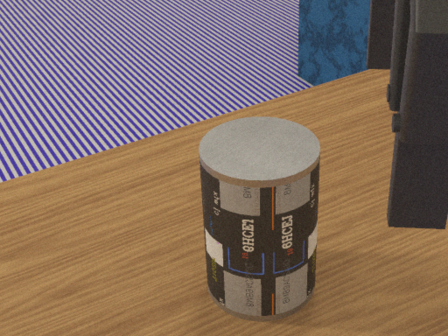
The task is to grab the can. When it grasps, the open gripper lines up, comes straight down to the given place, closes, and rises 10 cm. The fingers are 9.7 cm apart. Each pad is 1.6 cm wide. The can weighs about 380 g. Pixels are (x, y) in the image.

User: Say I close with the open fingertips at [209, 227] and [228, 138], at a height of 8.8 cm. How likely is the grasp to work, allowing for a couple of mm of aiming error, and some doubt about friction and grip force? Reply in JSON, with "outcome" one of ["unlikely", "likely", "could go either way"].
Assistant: {"outcome": "could go either way"}
